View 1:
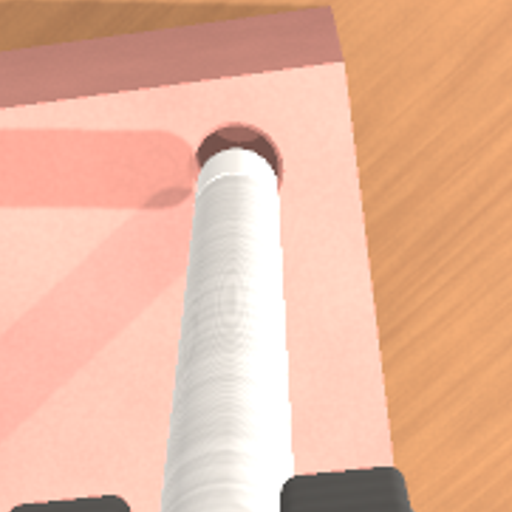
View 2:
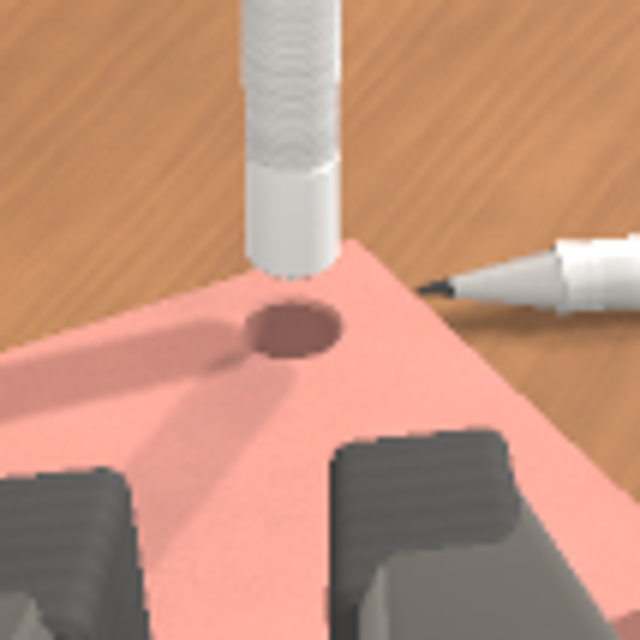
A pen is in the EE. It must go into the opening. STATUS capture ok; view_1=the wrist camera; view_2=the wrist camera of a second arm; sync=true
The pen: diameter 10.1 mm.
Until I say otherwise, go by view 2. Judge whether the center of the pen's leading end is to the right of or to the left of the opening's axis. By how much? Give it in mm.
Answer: Right, 0.3 mm
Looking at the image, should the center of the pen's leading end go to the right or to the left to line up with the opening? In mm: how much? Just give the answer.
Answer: Left, 0.3 mm
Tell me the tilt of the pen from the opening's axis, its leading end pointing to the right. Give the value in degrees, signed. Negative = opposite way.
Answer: 0
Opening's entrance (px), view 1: (235, 170)
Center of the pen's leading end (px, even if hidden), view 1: (237, 187)
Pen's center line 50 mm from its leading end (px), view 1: (233, 305)
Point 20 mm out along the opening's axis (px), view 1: (233, 208)
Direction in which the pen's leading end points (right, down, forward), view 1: [-0.04, -0.43, 0.90]
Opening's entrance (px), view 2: (289, 326)
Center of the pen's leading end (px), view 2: (291, 259)
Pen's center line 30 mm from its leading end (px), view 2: (291, 16)
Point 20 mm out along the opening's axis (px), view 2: (288, 175)
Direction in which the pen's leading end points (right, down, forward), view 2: [-0.03, 0.76, 0.65]
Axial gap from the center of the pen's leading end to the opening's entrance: 9.2 mm
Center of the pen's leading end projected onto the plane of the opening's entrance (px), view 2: (292, 326)
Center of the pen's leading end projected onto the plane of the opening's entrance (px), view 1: (238, 170)
